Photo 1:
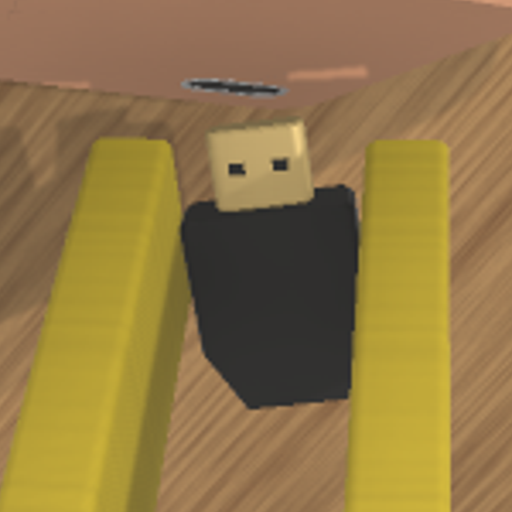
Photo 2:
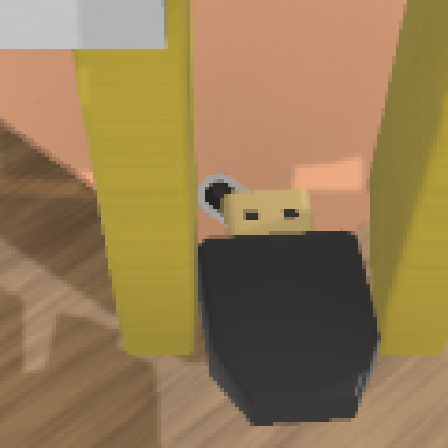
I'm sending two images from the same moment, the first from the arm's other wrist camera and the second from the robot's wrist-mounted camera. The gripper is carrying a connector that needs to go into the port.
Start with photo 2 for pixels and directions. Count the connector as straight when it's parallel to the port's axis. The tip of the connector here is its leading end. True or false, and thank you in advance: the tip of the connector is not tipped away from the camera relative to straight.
True
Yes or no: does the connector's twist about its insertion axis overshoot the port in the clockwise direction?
No
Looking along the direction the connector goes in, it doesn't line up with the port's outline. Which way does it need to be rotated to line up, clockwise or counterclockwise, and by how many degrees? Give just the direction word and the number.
clockwise 37
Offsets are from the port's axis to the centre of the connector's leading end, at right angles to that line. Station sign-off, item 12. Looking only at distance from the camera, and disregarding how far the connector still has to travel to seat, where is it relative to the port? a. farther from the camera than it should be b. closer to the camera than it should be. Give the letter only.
b
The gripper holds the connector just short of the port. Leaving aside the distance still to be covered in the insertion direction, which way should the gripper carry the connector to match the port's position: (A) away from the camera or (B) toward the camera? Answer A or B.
A
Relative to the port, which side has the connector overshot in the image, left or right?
Right
